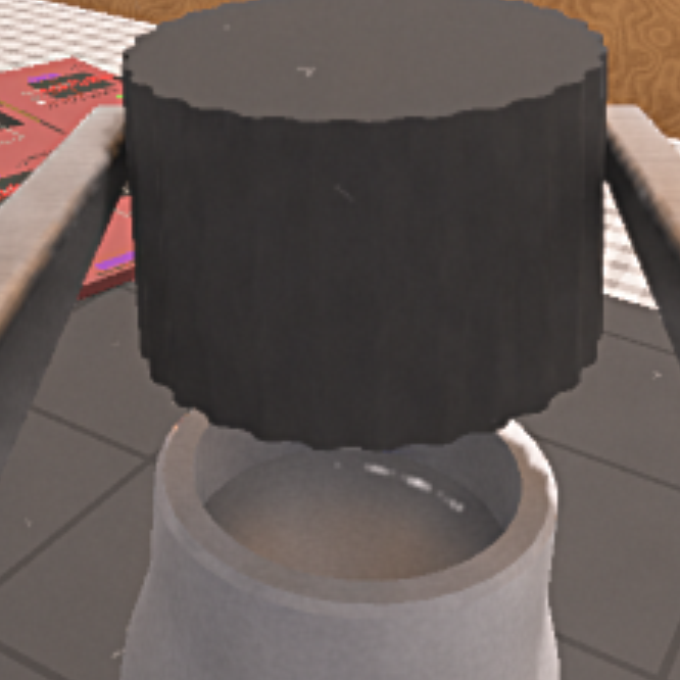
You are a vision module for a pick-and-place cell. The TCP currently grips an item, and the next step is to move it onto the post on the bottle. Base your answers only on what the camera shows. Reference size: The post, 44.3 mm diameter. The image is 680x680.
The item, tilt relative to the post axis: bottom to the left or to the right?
Right

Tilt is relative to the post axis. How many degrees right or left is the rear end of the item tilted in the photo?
5° left.
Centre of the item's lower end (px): (371, 318)
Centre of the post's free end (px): (357, 465)
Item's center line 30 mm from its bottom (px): (364, 48)
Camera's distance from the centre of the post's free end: 14.9 cm
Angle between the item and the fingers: 91 deg

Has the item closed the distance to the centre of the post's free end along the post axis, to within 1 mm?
No
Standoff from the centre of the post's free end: 18 mm
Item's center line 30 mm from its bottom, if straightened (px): (392, 51)
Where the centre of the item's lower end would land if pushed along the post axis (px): (359, 466)
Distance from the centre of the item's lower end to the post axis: 0 mm
